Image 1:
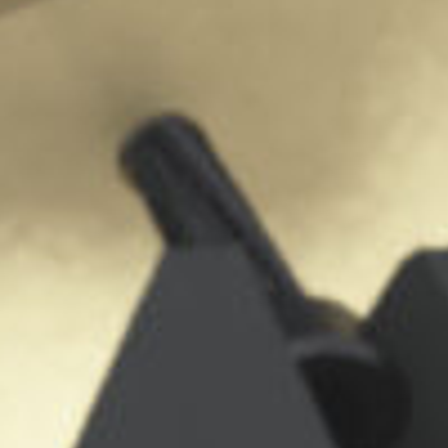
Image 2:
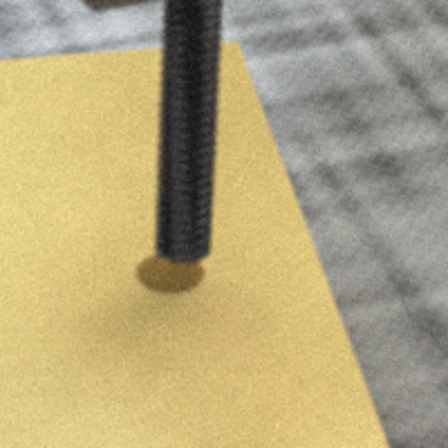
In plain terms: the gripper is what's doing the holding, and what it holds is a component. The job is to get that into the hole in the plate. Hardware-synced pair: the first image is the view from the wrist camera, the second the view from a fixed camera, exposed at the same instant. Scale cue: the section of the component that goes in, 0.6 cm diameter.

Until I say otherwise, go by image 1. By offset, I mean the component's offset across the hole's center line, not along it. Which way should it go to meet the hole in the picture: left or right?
Right
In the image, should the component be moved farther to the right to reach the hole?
Yes
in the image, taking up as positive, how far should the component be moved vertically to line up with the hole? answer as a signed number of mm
-1 mm
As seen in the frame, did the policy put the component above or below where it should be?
Above
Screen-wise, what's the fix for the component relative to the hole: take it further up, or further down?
Take it further down on the screen.
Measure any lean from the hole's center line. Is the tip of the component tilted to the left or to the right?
The tip is tilted to the right.
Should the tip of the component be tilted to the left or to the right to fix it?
The tip should be tilted to the left.
